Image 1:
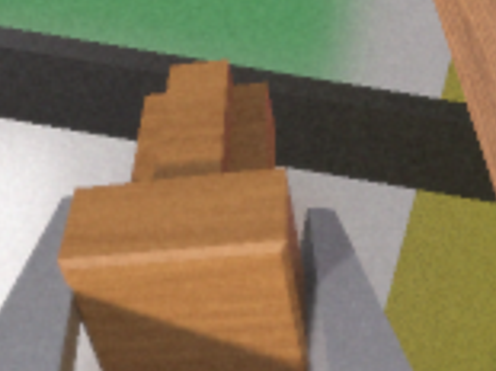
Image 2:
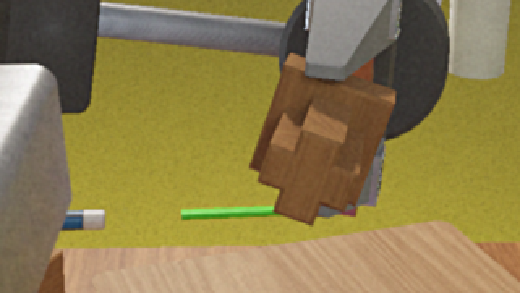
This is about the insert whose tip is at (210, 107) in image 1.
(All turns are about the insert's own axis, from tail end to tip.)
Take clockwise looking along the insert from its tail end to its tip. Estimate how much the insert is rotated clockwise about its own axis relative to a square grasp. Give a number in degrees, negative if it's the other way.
-13
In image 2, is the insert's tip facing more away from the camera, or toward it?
toward
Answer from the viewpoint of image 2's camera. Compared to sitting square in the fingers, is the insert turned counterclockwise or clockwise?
clockwise
